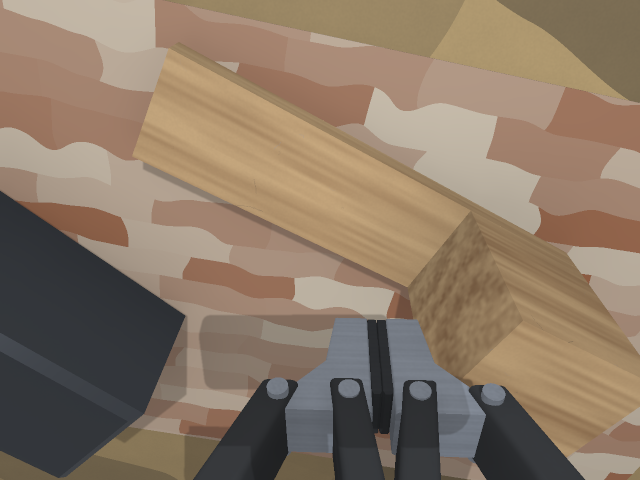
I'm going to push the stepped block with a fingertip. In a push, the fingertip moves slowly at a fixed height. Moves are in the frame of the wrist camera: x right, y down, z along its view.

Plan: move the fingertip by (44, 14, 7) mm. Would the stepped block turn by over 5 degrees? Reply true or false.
true

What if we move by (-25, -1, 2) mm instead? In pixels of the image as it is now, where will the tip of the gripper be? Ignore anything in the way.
(280, 334)

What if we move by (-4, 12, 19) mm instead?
(353, 364)

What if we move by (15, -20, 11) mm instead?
(422, 261)

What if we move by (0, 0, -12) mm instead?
(380, 349)
